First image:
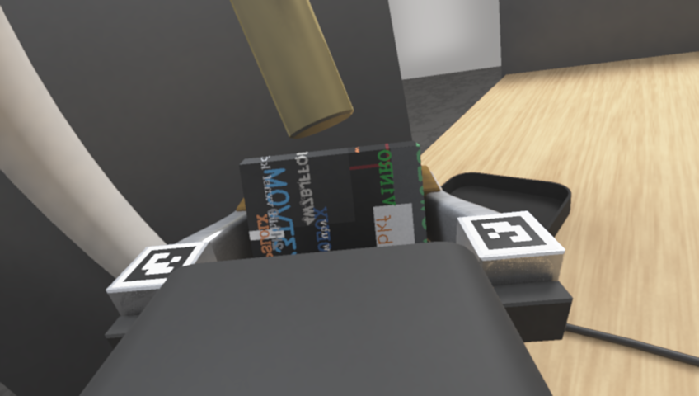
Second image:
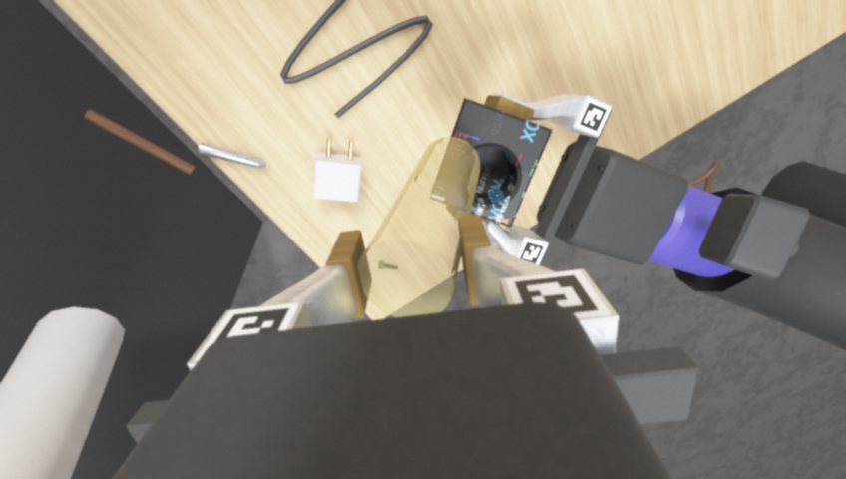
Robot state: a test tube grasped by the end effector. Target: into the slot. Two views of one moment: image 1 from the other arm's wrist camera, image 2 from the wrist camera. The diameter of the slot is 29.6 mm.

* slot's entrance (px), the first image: (318, 151)
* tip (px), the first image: (322, 126)
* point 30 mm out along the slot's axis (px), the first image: (308, 62)
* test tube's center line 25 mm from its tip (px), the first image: (297, 67)
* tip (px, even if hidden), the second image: (450, 164)
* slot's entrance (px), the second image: (488, 176)
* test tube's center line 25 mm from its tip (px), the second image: (442, 185)
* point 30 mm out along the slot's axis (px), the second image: (492, 184)
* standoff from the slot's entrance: 9.9 mm
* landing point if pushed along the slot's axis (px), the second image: (451, 163)
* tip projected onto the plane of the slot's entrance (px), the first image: (325, 151)

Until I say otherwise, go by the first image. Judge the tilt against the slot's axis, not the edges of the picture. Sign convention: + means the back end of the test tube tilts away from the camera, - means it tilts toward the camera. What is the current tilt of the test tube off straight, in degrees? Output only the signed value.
+3

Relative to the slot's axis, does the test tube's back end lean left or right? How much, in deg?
17° left

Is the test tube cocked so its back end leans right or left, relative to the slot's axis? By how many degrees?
17° left

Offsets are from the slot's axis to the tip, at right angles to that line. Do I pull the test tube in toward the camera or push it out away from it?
Pull it in toward the camera, 19.6 mm.

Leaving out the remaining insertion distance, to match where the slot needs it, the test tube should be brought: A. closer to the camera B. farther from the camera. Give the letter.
A

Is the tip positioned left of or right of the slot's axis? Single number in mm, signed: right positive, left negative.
+2.5

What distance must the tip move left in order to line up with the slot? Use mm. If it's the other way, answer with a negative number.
+2.5
